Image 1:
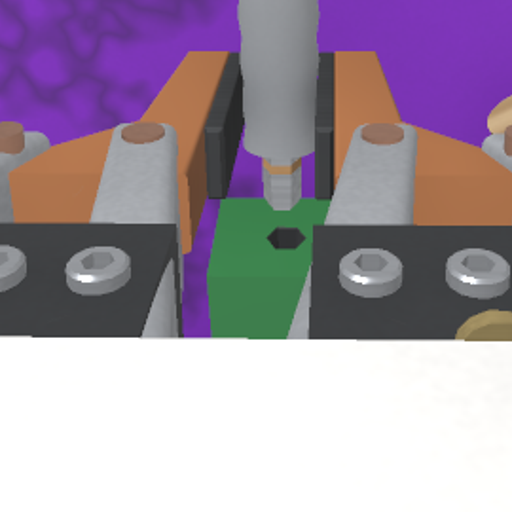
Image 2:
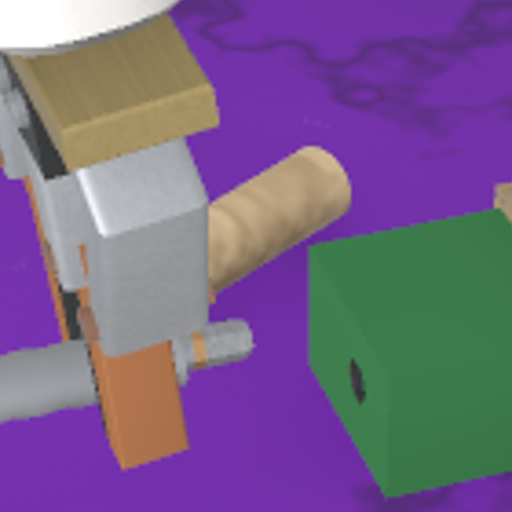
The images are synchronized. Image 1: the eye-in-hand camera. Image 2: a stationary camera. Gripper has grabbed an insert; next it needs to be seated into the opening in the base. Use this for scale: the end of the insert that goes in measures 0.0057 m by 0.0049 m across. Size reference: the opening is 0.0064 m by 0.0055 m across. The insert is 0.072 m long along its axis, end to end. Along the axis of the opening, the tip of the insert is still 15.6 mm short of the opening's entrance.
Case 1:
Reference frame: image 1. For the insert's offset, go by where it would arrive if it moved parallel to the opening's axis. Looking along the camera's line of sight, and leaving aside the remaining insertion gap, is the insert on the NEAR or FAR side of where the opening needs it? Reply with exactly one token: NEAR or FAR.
NEAR
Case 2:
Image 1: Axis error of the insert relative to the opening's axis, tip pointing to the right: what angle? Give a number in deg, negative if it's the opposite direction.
0
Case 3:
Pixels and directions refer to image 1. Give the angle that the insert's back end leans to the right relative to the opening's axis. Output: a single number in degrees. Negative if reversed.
0
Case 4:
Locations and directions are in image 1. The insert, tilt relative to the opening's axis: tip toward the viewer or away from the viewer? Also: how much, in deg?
0 deg
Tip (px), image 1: (282, 202)
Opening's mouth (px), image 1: (286, 238)
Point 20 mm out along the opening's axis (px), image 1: (283, 137)
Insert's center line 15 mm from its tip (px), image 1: (280, 116)
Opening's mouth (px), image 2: (356, 381)
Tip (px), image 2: (248, 337)
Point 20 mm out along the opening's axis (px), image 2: (219, 411)
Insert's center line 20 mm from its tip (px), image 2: (106, 367)
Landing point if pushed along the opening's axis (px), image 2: (357, 315)
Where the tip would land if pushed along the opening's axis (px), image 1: (285, 283)
